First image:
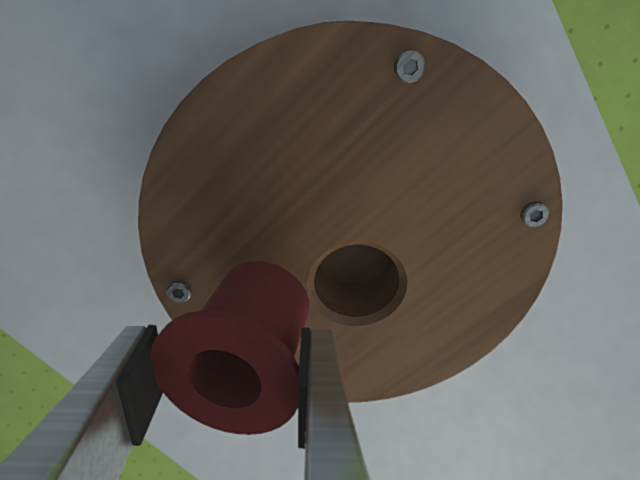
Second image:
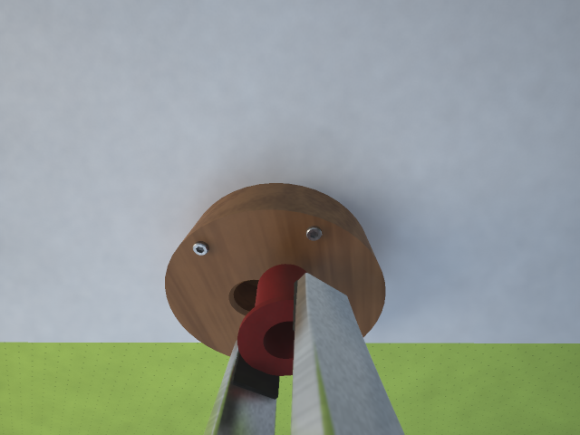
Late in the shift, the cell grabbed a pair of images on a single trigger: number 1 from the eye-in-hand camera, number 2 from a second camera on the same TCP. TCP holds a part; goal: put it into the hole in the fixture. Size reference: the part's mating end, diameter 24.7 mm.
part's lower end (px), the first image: [264, 301]
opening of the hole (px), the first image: [357, 286]
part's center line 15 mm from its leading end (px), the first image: [245, 337]
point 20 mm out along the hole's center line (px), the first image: [362, 329]
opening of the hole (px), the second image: [256, 300]
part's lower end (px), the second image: [285, 287]
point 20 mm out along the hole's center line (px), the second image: [249, 334]
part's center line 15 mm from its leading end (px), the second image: [286, 311]
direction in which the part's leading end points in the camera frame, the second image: [-0.09, -0.35, 0.93]
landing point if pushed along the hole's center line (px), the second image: [286, 272]
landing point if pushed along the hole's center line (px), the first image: [268, 280]

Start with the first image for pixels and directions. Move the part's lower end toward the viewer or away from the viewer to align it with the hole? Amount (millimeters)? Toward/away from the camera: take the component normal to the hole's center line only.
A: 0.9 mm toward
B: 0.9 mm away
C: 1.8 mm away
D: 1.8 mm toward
B

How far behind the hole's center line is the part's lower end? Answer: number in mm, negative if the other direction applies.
-0.9

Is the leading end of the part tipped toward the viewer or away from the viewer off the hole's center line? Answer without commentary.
toward

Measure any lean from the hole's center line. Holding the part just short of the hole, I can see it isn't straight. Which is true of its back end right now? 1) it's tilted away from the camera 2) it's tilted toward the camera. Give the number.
1

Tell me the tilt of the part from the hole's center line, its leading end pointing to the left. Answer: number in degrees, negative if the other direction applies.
-11

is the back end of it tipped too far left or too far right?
left
